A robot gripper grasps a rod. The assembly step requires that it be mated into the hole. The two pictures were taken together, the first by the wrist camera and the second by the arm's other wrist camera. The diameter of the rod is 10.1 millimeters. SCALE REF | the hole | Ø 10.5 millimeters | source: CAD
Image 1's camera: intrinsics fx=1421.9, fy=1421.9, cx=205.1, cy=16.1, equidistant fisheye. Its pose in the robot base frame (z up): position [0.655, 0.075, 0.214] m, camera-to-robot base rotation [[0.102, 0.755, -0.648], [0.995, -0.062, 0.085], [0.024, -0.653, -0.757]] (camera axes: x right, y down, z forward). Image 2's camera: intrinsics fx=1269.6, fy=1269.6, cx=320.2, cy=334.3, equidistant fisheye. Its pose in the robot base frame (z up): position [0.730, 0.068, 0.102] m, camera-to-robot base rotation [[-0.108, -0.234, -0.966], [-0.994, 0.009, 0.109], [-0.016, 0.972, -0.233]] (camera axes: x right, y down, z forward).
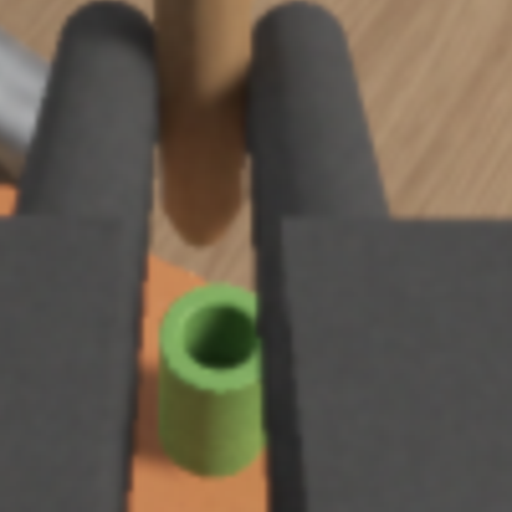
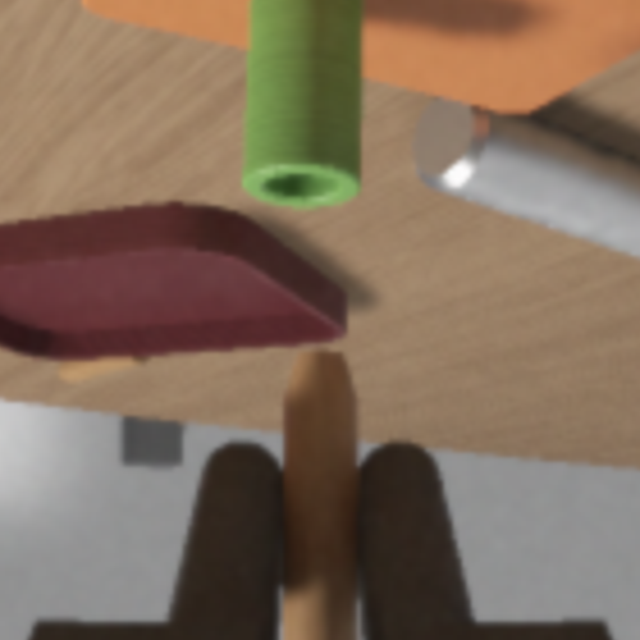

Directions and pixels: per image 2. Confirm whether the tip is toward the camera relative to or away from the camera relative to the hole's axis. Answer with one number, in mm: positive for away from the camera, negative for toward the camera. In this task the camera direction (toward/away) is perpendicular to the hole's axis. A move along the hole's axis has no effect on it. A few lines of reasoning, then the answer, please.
Image 2: tip at (320, 354), hole at (302, 188)
Image 1: tip at (201, 226), hole at (219, 335)
Let g be the gap along the axis, d the offset away from image 2's camera, and s the offset to the right in image 2
s ≈ 3.0 mm
In image 2 it looks 22.7 mm out along the axis: 0.94 g + 0.34 d = 22.7
In image 1 it looks 13.4 mm out along the axis: 0.47 g + 0.88 d - 0.04 s = 13.4
Solving: g = 23.0 mm, d = 3.1 mm
Answer: 3.1

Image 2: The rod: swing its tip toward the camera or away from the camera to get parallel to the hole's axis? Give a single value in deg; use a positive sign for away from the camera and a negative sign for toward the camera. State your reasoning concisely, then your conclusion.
If it were straight, the rod would be seen about 77° from end-on
It's seen about 80° from end-on
Its rear end leans 80 - 77 = 3° away from the camera, so its tip points toward the camera
Answer: 3
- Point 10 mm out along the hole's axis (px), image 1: (221, 299)
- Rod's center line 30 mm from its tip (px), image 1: (202, 66)
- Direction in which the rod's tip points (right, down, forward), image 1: [-0.01, 0.69, 0.72]
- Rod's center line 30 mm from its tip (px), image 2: (320, 574)
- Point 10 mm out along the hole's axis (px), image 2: (300, 256)
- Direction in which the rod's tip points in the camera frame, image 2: [0.00, -0.98, 0.18]
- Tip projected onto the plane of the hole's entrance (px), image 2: (323, 196)
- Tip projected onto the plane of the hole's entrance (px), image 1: (197, 315)
